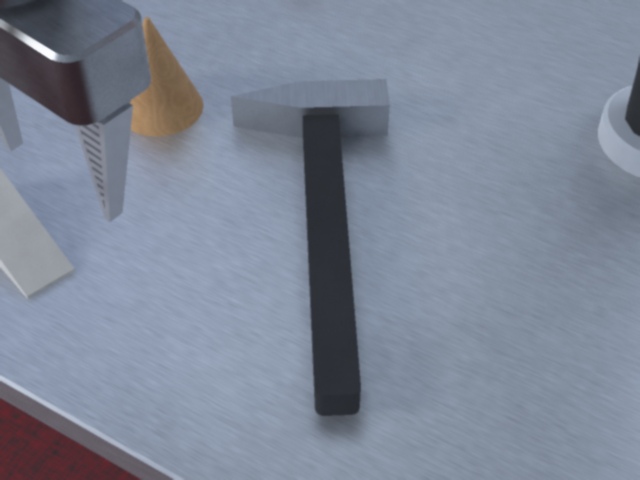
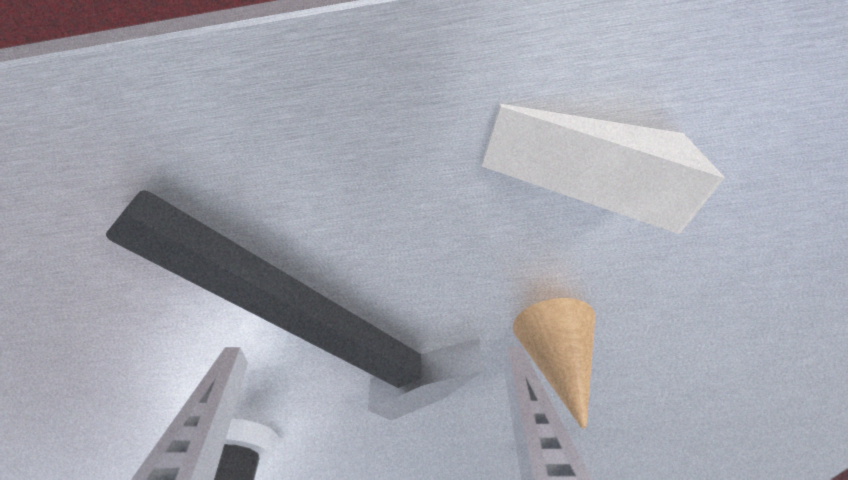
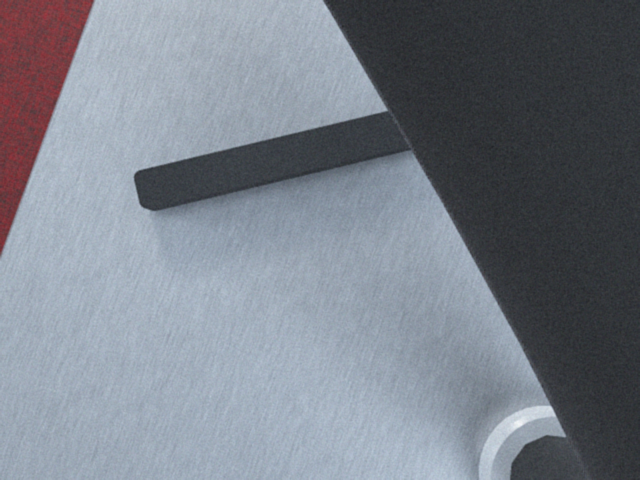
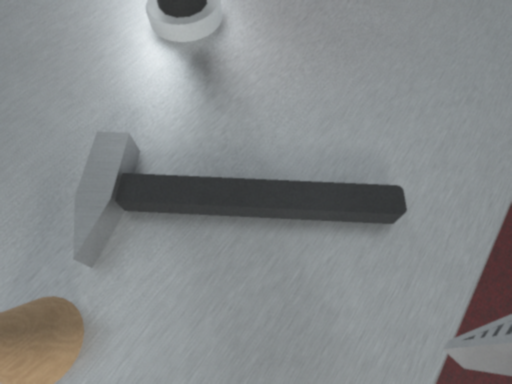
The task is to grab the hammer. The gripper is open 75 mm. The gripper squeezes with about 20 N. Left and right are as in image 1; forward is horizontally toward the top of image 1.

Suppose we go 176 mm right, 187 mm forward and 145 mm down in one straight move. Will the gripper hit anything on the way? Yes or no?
Yes
